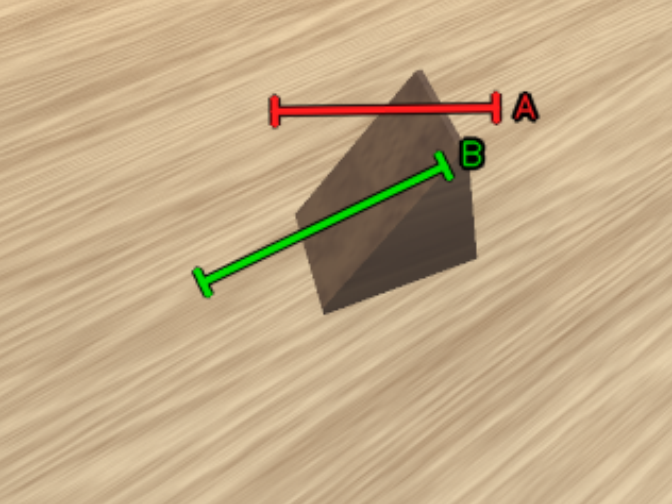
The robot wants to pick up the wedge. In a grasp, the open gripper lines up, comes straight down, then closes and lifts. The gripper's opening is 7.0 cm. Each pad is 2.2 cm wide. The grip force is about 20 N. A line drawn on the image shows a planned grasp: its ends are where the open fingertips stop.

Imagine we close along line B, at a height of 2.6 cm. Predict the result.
A finger hits the wedge on the way in.
